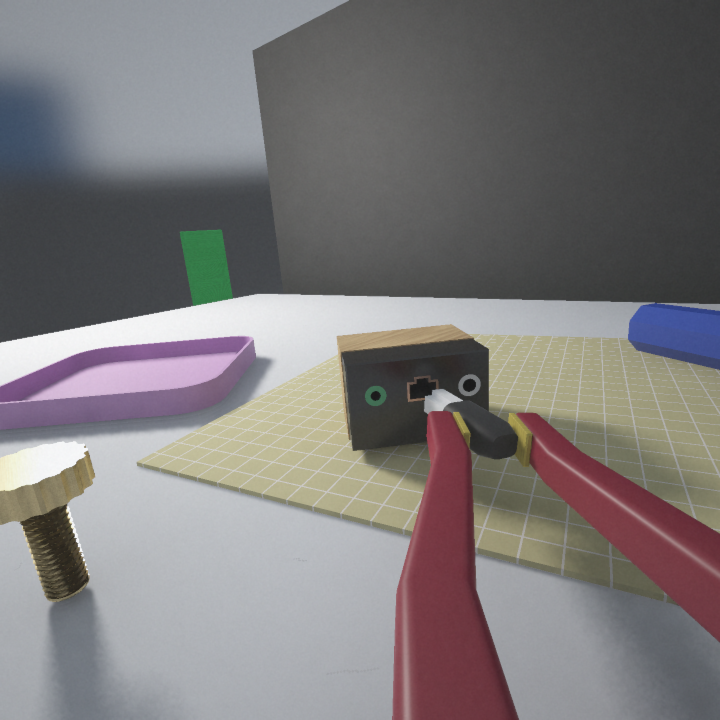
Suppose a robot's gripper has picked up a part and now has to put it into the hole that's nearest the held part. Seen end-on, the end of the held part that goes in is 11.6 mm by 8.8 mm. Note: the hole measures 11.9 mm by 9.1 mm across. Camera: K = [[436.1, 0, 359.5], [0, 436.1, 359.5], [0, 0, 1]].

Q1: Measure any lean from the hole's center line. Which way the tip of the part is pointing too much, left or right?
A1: It points too much to the left.
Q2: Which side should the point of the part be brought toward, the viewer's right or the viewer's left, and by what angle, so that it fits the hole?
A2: The viewer's right, 16°
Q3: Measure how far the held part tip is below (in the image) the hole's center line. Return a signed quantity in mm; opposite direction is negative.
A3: 1.3
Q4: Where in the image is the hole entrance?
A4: (422, 390)
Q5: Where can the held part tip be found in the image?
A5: (436, 401)
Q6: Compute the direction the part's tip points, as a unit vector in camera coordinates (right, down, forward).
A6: [-0.37, -0.26, 0.89]
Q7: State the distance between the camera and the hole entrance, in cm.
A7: 19.3 cm
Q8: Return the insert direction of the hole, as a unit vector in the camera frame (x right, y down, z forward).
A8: [-0.10, -0.26, 0.96]
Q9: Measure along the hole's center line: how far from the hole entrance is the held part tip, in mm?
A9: 10.6 mm
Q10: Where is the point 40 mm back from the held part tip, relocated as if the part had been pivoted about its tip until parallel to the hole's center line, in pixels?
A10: (469, 445)
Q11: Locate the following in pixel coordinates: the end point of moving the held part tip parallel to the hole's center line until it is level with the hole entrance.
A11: (429, 393)
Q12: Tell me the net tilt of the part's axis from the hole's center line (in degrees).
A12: 16°
